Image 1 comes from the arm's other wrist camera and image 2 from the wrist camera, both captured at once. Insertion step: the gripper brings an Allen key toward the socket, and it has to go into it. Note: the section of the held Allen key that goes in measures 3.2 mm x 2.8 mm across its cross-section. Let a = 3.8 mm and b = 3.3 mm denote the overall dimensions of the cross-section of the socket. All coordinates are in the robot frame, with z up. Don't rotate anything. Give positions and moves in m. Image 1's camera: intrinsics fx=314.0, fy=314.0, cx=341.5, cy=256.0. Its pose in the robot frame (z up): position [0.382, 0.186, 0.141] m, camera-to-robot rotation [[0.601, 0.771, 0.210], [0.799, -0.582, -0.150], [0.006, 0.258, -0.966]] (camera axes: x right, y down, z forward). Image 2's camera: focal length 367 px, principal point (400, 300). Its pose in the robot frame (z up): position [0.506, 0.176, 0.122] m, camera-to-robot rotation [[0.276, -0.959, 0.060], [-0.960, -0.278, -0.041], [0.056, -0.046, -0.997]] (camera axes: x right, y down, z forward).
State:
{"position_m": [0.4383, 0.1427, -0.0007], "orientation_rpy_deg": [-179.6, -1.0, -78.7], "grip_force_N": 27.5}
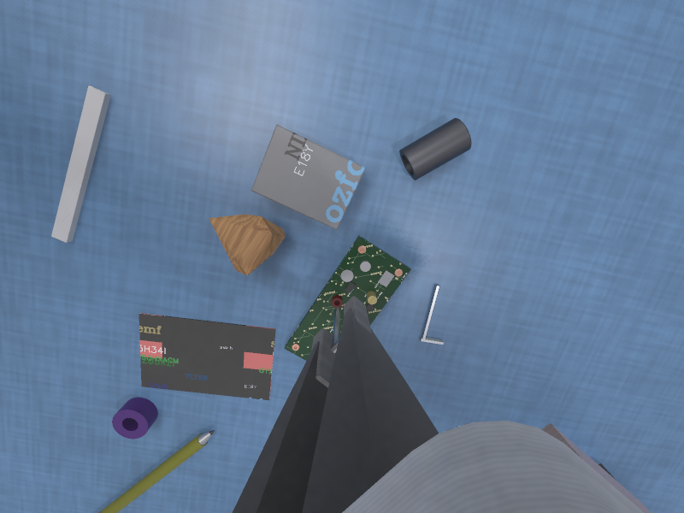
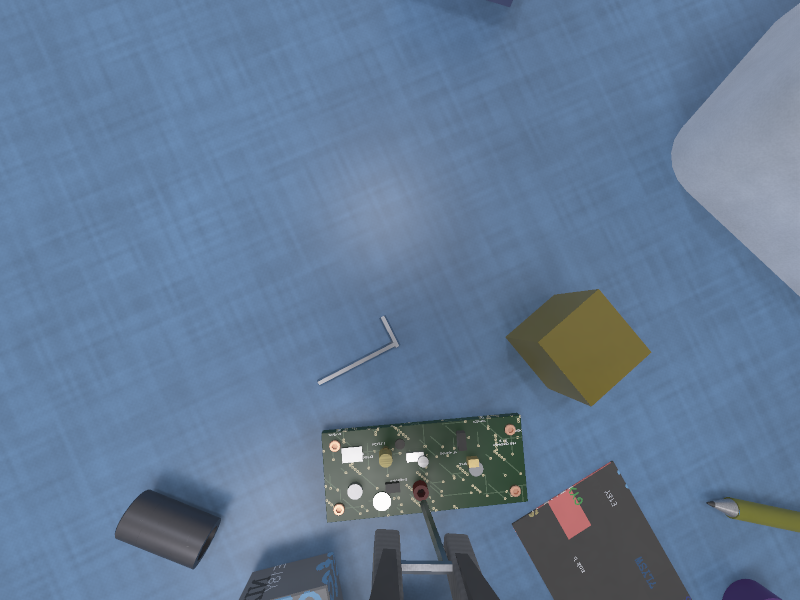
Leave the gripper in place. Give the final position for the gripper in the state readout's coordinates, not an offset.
[0.4383, 0.1427, -0.0007]
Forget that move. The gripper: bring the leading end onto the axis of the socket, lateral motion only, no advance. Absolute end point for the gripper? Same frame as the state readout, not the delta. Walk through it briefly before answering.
Now at [0.4383, 0.1427, -0.0007]
Move by [-0.0002, -0.0001, 0.0000]
x: 0.4383 - 0.0002 = 0.4381
y: 0.1427 - 0.0001 = 0.1426
z: -0.0007 + 0.0000 = -0.0007
So: [0.4381, 0.1426, -0.0007]
